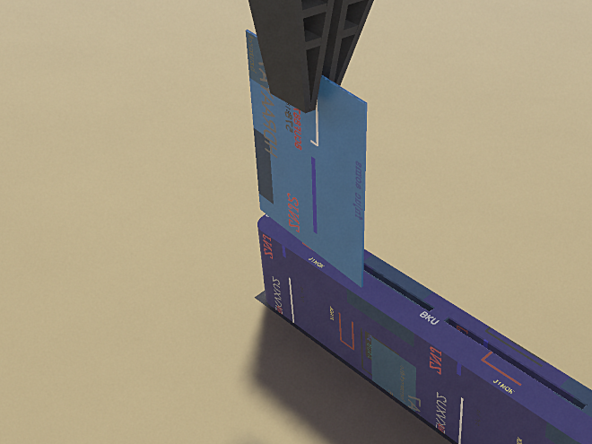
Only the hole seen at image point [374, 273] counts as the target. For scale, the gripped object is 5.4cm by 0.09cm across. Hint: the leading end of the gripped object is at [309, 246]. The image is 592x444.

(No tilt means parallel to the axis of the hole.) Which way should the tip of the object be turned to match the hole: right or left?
Right

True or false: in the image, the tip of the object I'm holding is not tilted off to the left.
False

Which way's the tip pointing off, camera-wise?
Away from the camera.

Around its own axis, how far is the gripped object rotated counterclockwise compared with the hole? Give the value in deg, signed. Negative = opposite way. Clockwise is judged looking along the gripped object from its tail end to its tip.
-1

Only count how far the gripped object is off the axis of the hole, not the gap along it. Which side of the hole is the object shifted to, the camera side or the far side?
The camera side, 4.0 mm.

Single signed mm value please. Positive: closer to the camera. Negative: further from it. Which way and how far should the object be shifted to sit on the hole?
-4.0

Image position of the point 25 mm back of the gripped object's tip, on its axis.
[307, 199]

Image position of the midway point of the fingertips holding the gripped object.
[301, 98]

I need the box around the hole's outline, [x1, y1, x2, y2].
[321, 239, 433, 310]

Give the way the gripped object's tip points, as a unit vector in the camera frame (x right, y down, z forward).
[0.10, 0.72, 0.68]

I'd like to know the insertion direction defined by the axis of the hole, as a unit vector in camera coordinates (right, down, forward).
[0.12, 0.79, 0.59]

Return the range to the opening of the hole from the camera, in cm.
39.0 cm

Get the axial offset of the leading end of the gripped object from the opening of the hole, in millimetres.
18.4

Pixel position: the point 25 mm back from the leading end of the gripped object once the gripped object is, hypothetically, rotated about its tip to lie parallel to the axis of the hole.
[305, 194]

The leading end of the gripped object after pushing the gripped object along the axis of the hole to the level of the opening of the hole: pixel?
[311, 282]
